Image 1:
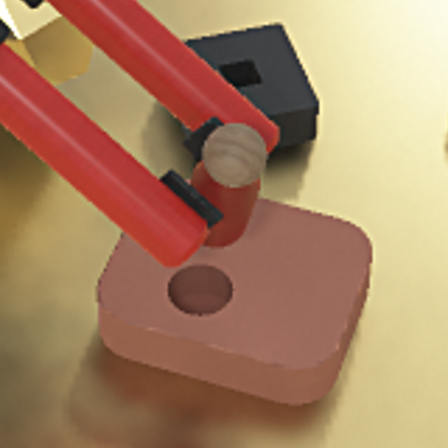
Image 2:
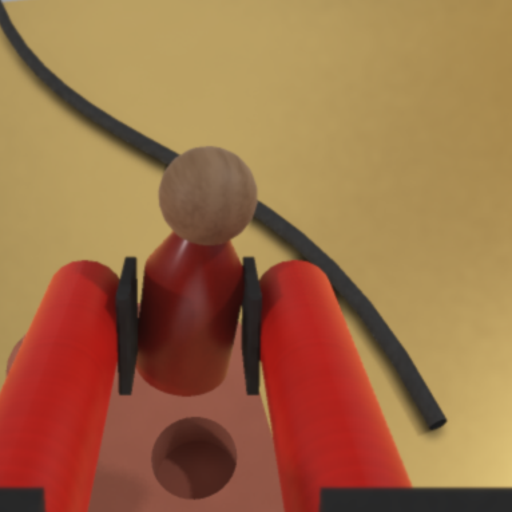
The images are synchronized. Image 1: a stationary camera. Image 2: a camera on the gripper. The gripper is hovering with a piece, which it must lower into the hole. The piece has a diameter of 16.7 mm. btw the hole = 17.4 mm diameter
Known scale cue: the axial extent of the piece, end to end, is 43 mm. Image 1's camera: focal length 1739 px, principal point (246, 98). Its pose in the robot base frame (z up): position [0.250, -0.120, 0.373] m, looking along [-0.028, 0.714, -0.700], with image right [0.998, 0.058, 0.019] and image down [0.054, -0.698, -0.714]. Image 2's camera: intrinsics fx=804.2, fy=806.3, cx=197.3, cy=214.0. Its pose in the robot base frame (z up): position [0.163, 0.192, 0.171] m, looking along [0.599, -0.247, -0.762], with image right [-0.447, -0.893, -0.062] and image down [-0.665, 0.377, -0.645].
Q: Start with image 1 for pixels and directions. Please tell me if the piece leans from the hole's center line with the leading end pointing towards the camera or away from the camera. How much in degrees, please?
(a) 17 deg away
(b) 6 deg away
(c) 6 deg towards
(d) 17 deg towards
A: a
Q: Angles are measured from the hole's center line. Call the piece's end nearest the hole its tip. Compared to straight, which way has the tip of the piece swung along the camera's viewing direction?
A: Away from the camera
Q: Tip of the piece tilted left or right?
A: Left
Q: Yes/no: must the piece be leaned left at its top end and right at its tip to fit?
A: yes
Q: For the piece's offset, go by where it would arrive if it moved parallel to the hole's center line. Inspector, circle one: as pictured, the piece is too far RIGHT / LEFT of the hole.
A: Right
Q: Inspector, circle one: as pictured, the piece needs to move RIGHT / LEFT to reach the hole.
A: Left
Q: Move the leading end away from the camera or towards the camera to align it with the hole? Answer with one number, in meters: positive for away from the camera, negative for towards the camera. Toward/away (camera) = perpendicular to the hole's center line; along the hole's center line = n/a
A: +0.002
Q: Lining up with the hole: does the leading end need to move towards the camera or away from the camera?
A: away
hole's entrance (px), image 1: (200, 289)
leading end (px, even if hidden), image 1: (214, 217)
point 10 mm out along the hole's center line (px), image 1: (200, 265)
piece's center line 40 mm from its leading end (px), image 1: (237, 146)
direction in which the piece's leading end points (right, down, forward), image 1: [-0.15, 0.47, 0.87]
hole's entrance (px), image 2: (194, 456)
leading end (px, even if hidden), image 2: (181, 362)
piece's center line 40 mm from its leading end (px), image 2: (212, 169)
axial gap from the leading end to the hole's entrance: 0.031 m
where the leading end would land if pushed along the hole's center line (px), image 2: (192, 437)
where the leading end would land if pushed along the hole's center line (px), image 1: (213, 295)
